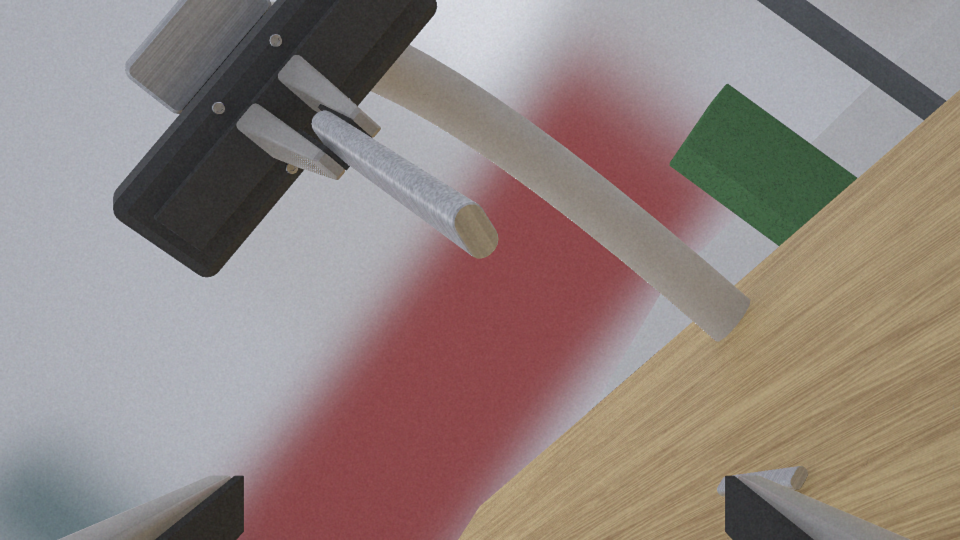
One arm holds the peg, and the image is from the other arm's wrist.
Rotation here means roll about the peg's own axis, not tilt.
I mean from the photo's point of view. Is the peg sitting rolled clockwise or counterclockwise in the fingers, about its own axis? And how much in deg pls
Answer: clockwise, 13°
